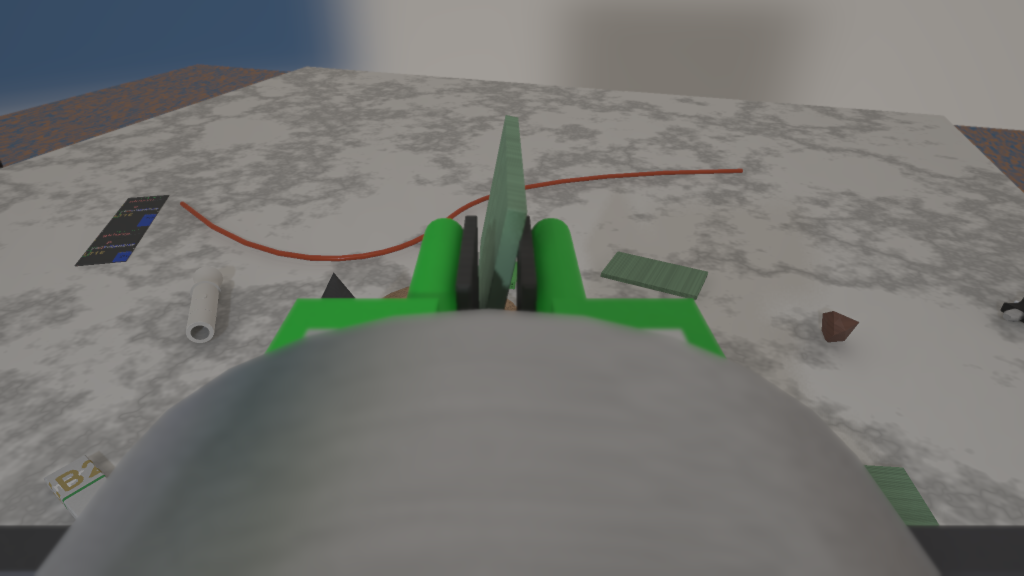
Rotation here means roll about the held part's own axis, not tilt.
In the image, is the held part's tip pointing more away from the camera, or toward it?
Away
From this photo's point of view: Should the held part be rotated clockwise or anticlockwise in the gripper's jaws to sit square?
Anticlockwise
